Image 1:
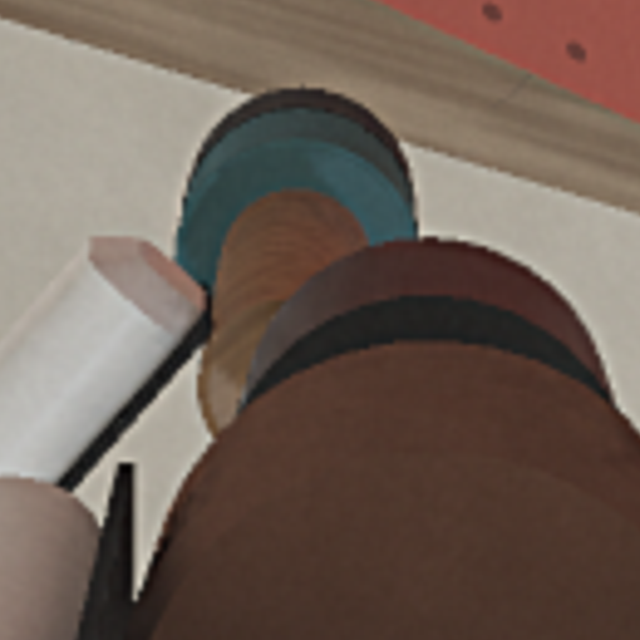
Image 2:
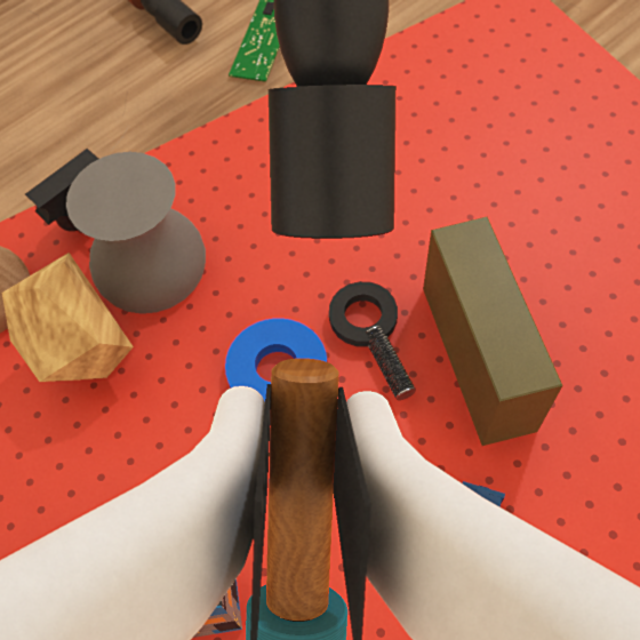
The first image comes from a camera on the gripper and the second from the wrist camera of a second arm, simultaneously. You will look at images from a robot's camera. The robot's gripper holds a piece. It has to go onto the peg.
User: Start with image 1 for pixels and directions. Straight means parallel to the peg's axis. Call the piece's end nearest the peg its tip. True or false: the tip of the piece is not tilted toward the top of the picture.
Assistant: True

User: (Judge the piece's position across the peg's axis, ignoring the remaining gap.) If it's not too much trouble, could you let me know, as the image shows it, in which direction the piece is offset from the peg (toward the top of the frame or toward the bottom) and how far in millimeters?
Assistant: Toward the top of the frame, 2.8 mm

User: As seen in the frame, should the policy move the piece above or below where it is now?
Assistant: Below

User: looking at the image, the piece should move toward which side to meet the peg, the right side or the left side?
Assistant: the left side

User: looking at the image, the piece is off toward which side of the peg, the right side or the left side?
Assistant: the right side

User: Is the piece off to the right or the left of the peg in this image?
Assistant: The right
